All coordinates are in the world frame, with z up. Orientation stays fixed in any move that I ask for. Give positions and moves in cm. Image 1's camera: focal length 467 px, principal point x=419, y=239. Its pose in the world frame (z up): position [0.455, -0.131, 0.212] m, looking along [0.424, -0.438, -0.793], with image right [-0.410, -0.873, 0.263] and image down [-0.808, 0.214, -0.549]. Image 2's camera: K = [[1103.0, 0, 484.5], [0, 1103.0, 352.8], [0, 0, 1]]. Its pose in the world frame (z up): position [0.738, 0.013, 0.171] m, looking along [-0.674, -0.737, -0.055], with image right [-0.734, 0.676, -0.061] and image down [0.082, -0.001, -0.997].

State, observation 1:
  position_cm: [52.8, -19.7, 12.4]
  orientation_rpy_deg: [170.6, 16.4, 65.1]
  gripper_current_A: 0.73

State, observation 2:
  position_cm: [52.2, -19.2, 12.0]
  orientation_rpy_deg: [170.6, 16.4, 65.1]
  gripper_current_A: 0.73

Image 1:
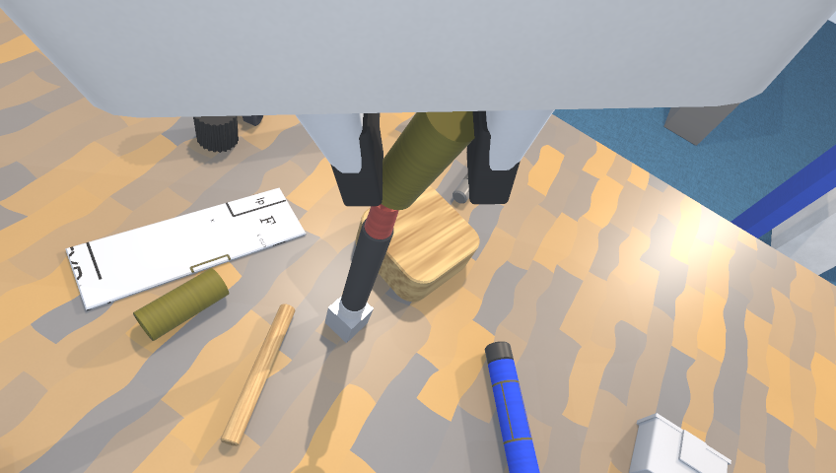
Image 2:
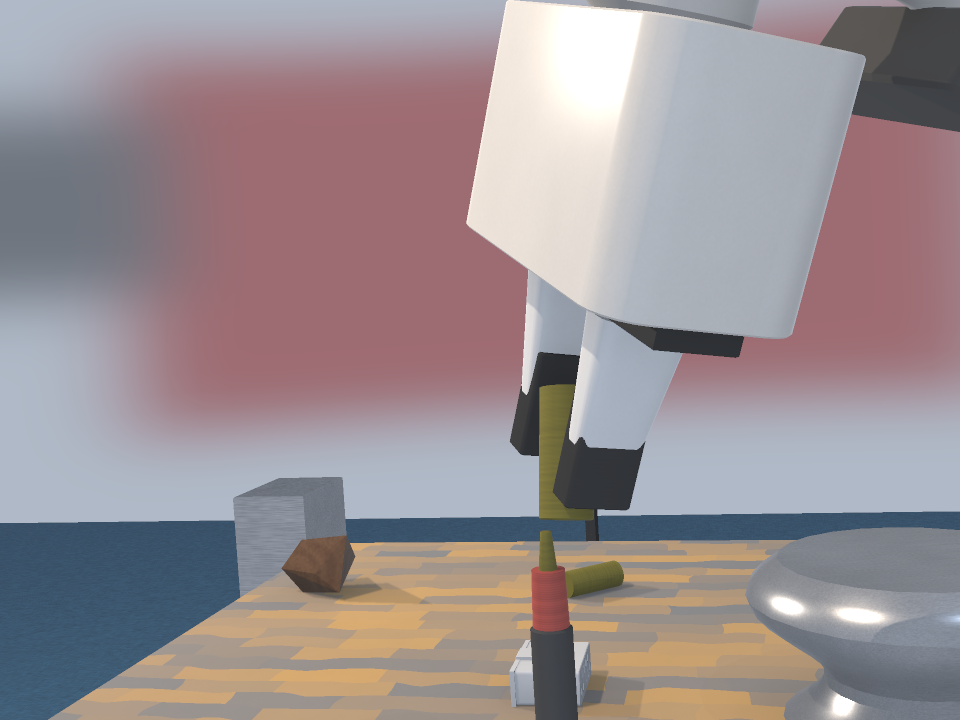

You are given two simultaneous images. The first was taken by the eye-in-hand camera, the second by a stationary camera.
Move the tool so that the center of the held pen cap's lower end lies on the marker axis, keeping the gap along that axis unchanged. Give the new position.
[52.7, -19.5, 12.0]
